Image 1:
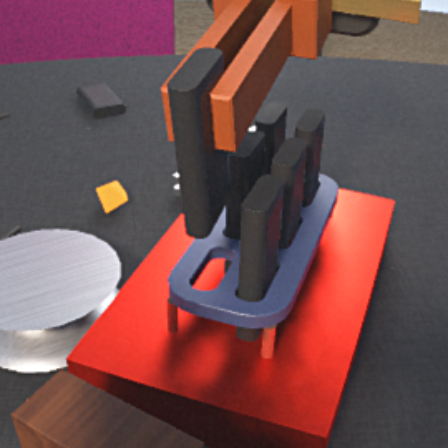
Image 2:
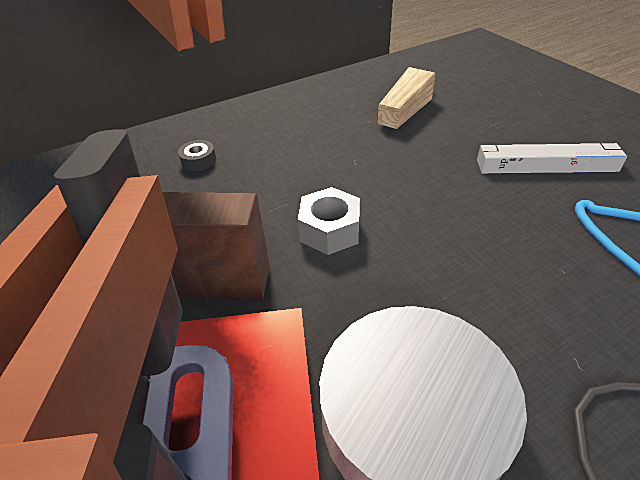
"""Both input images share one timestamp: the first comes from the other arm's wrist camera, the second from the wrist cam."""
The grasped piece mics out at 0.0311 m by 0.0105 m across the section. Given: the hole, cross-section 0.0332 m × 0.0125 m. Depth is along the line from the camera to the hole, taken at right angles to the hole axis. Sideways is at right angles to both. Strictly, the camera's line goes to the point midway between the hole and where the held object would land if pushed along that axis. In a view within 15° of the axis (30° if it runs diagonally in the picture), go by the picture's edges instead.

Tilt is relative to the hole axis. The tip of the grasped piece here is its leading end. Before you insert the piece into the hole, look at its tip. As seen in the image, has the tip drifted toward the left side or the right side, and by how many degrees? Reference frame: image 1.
The right side, 3.7 degrees
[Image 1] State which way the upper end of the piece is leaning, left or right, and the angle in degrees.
Left, 3.7 degrees
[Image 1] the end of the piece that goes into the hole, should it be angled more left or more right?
left
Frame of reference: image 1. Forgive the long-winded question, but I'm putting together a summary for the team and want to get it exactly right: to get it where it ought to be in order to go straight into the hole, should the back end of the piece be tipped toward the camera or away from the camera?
Away
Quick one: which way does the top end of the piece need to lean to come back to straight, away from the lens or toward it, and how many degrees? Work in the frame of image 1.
Away from the lens, 10.3°
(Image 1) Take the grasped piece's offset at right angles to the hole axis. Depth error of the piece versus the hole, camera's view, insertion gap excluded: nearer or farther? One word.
nearer
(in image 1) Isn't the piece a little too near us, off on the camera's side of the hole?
Yes
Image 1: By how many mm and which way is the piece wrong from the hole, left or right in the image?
2 mm left
